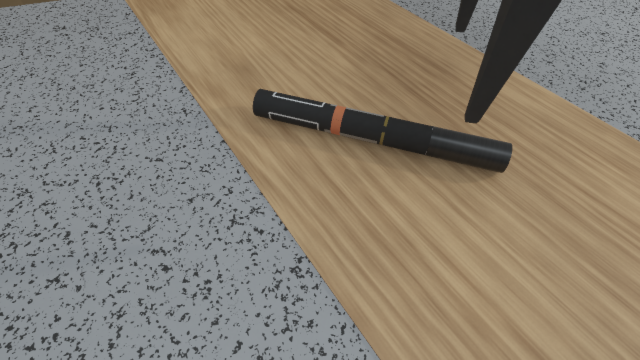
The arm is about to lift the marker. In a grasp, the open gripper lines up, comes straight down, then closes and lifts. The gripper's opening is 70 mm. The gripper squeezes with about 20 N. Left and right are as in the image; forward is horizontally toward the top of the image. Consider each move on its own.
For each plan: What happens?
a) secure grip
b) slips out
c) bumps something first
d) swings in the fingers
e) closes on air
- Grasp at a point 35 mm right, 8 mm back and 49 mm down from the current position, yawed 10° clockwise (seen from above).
a
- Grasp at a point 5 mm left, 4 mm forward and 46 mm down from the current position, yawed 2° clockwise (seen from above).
a
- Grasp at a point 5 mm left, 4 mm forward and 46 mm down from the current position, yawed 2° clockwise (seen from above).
a
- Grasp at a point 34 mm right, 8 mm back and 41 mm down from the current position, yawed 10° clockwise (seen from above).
b
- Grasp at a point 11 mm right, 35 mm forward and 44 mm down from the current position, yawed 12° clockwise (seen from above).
c
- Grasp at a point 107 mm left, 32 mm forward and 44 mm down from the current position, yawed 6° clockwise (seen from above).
e
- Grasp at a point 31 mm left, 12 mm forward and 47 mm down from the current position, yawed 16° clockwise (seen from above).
a
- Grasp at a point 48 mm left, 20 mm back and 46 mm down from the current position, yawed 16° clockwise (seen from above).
c
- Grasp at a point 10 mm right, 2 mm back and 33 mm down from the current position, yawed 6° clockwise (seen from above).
e
